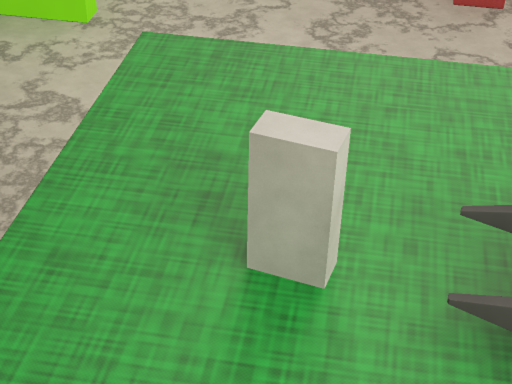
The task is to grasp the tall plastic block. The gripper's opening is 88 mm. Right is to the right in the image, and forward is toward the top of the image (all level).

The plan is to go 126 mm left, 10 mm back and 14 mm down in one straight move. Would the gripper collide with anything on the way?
Yes.
